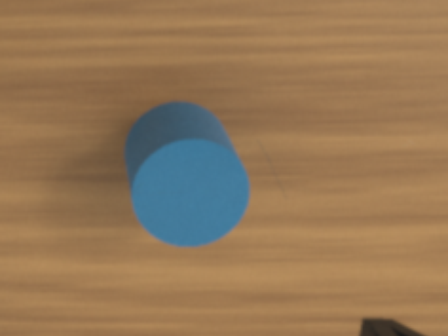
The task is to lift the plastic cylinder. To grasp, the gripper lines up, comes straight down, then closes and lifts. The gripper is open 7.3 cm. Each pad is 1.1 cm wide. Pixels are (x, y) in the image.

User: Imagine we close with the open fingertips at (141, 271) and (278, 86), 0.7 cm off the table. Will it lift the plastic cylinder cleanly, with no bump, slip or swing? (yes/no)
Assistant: yes
